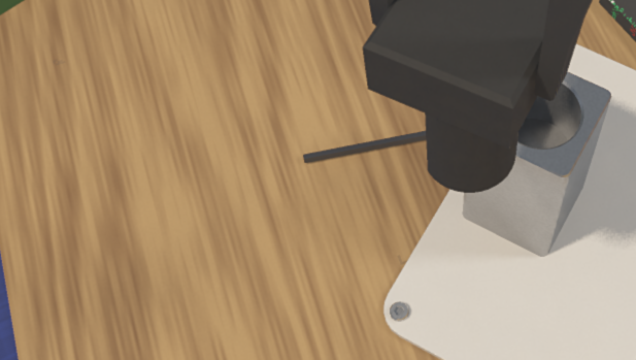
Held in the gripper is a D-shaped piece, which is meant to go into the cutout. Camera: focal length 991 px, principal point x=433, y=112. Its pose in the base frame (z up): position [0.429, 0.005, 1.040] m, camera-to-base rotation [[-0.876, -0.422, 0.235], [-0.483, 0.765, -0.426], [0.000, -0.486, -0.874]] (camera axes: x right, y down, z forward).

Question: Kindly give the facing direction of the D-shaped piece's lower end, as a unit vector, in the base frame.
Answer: [-0.04, 0.04, -1.00]
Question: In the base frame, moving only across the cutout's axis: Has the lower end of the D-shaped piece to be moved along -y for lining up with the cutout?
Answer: Yes
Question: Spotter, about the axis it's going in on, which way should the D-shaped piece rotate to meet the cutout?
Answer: Clockwise
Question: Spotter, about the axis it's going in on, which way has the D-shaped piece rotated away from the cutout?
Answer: Counterclockwise
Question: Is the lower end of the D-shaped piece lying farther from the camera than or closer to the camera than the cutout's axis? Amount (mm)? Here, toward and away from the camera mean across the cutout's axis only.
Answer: Closer, 28 mm
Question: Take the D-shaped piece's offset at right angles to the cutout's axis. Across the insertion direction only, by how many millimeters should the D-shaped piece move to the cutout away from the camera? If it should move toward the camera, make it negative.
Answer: +28 mm
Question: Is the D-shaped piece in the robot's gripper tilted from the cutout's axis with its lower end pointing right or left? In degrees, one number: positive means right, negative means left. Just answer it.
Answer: 1
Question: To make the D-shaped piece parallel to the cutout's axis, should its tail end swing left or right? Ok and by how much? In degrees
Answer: Right, 1°
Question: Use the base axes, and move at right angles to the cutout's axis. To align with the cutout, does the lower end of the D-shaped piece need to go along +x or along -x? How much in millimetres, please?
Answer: -x, 4 mm
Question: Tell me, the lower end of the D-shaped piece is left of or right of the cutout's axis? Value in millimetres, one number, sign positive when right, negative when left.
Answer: -15
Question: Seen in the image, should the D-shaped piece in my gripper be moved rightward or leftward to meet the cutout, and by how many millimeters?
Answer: Rightward, 15 mm
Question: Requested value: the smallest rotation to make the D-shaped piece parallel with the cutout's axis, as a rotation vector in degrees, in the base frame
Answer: [-2, -2, 0]
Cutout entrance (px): x=540, y=110
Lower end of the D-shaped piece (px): x=468, y=151
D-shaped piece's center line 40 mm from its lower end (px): x=472, y=36
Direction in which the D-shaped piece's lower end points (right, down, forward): [0.02, 0.53, 0.85]
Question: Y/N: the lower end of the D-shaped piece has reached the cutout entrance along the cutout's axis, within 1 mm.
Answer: No
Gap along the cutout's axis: 29 mm
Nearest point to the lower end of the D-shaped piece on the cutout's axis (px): x=552, y=46
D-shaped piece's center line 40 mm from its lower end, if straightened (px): x=476, y=45
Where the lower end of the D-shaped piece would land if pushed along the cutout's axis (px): x=465, y=207
